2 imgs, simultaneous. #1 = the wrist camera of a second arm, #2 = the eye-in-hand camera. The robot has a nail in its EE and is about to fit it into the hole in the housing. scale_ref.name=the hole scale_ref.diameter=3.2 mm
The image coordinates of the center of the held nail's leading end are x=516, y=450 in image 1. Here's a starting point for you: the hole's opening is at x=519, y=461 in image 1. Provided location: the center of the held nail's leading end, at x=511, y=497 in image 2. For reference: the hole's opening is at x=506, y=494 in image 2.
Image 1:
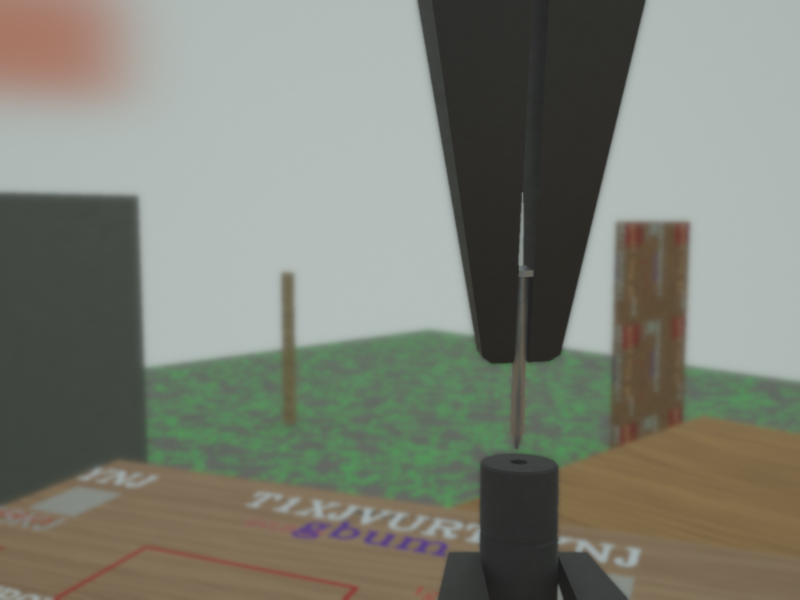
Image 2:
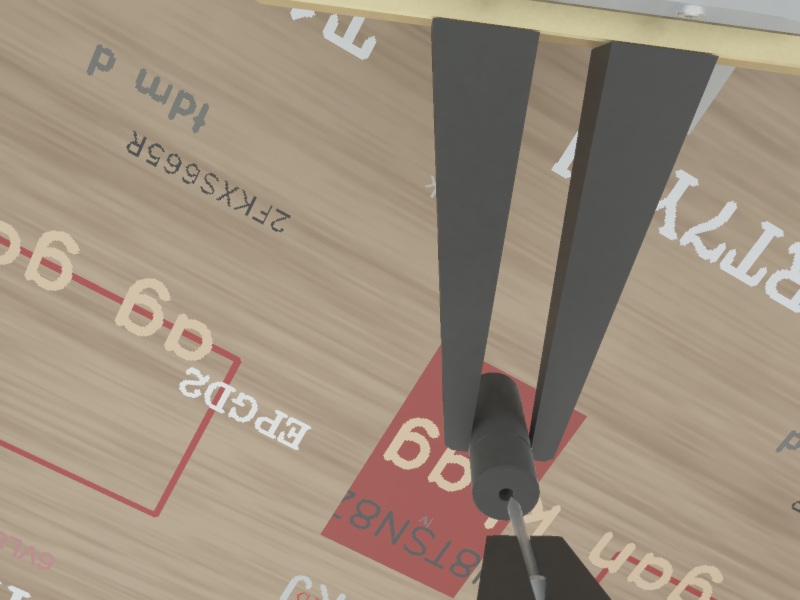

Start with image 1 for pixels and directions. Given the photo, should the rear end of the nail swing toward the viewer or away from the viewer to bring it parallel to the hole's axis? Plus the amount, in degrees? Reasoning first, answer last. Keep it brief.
If it were straight, the nail would be seen about 76° from end-on
It's seen about 67° from end-on
Its rear end leans 76 - 67 = 9° toward the viewer, so its tip points away from the viewer
Final answer: Away, 9 deg

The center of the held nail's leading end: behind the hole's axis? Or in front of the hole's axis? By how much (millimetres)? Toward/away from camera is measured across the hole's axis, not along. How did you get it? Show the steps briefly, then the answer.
Image 1: tip at x=516, y=450, hole at x=519, y=461
Image 2: tip at x=511, y=497, hole at x=506, y=494
Let g be the gap along the axis, d the offset away from image 1's camera, and s the offset to the right in image 1
s ≈ -0.5 mm
In image 1 it looks 1.9 mm out along the axis: 0.97 g + 0.25 d = 1.9
In image 2 it looks 0.7 mm out along the axis: 0.61 g + 0.72 d - 0.34 s = 0.7
Solving: g = 2.3 mm, d = -1.2 mm
Final answer: In front, 1.2 mm

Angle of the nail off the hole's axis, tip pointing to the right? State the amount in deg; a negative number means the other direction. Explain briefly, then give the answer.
Tip at x=516, y=450
30 mm back along its center line: x=521, y=279
If it were straight, that would be at x=517, y=276
The difference has a component of 3.7 px to the right
At about 6.05 px/mm, that's 3.7 / 6.05 = 0.6 mm
Its rear end leans asin(0.6 / 30) = 1° that way, so its tip points to the left
Final answer: -1
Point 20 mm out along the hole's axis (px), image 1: x=519, y=347
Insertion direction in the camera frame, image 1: [0.00, 1.00, 0.05]
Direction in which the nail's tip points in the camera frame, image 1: [0.01, 0.98, 0.22]
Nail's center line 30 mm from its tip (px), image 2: x=535, y=586
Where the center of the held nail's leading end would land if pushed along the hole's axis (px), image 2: x=510, y=490
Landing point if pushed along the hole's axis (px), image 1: x=516, y=463
